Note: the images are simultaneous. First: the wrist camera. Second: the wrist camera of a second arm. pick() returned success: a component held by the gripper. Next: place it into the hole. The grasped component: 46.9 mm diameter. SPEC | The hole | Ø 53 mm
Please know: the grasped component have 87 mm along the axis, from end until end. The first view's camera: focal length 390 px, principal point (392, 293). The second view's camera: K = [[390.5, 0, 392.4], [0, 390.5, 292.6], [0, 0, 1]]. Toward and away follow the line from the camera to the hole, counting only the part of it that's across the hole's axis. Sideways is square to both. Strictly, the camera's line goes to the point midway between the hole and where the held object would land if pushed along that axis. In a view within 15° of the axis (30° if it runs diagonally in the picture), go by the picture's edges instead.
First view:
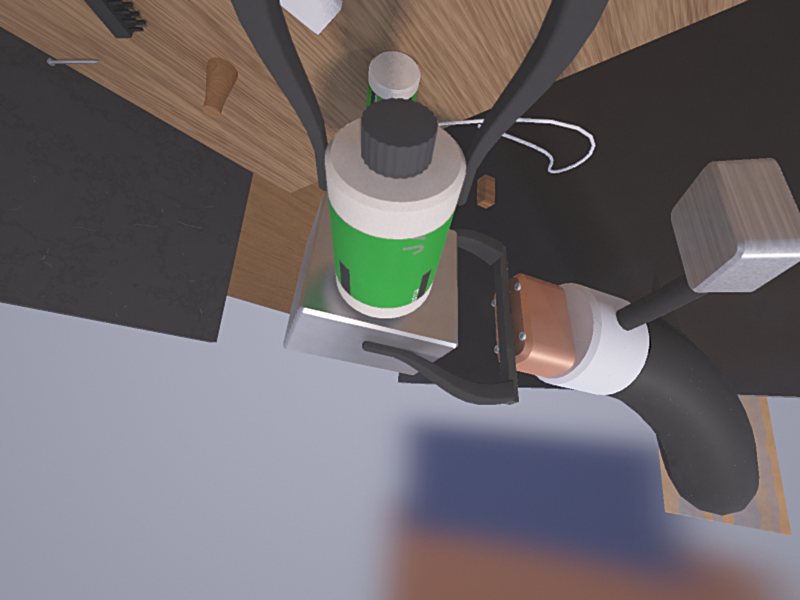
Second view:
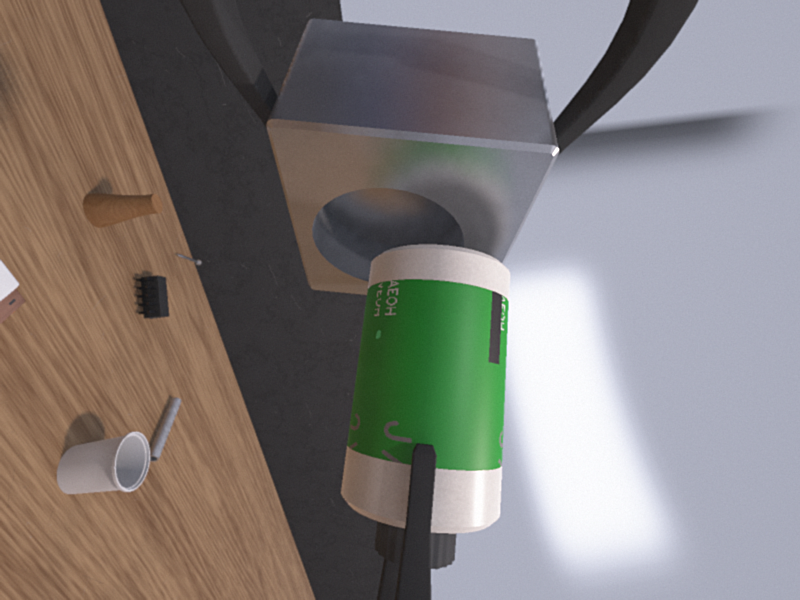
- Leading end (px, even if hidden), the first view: (384, 277)
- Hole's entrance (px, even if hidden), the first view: (384, 254)
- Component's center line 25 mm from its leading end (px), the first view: (387, 246)
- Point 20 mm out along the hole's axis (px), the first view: (398, 233)
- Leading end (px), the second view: (439, 267)
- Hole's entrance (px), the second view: (387, 244)
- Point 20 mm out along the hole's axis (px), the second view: (381, 293)
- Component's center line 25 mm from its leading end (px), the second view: (432, 339)
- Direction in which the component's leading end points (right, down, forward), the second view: [0.11, -0.97, 0.23]
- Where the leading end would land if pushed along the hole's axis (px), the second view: (439, 251)
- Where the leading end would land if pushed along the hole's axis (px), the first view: (379, 284)

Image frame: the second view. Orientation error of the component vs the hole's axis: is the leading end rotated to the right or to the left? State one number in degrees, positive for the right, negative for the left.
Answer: 1

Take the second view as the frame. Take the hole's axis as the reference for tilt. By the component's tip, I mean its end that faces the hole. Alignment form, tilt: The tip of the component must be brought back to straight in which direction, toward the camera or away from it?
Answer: The tip must be brought back 17° away from the camera.

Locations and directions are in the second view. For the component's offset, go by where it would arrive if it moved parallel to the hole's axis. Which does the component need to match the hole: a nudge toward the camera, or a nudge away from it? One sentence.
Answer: It needs a nudge toward the camera.

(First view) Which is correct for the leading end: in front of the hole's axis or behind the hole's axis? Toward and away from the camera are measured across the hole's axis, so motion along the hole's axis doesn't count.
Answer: In front

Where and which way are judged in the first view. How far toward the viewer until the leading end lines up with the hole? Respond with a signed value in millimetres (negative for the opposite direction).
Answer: -17
